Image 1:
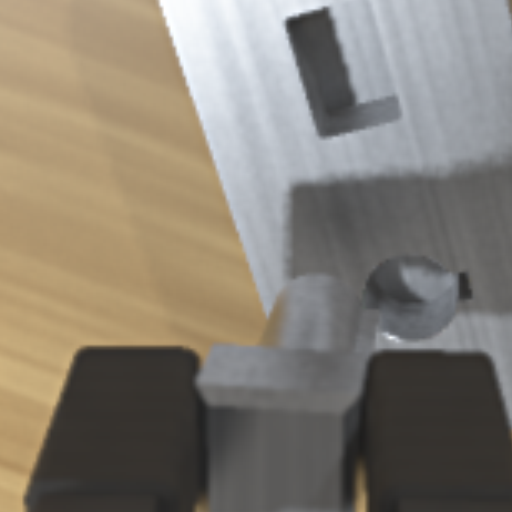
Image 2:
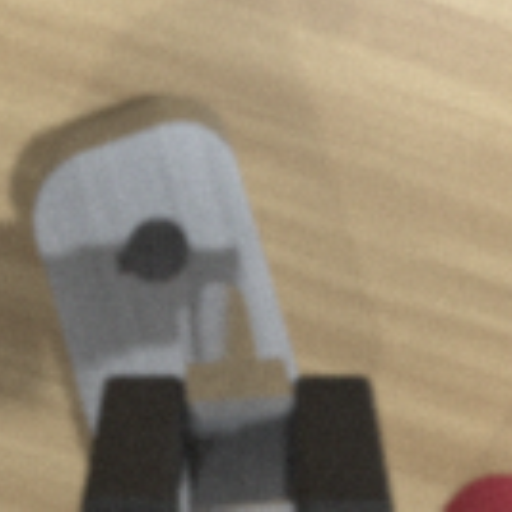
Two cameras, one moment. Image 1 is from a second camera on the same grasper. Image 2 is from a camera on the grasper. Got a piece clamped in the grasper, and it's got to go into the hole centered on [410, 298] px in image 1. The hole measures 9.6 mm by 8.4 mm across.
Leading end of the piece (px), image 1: (318, 317)
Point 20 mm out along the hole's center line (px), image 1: (399, 407)
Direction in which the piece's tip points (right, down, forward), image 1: [0.12, -0.38, 0.92]
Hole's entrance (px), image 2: (157, 250)
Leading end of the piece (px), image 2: (218, 314)
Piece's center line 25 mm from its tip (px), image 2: (241, 455)
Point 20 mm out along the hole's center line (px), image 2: (162, 332)
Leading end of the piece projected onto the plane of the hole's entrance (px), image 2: (211, 271)
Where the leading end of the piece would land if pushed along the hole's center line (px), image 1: (330, 264)
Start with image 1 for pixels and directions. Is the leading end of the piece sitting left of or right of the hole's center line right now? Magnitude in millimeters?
Left, 7.5 mm
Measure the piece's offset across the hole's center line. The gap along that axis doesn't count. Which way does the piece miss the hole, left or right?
left
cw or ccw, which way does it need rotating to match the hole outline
ccw
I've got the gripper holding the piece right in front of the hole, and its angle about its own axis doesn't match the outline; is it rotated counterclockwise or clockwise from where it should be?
It's rotated 17° clockwise from where it should be.
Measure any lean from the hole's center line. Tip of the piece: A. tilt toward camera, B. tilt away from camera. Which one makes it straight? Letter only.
A
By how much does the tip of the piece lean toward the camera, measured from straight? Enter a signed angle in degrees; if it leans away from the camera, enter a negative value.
-2°
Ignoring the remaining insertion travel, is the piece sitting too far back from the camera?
No.
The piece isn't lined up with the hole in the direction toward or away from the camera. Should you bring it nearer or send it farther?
Farther
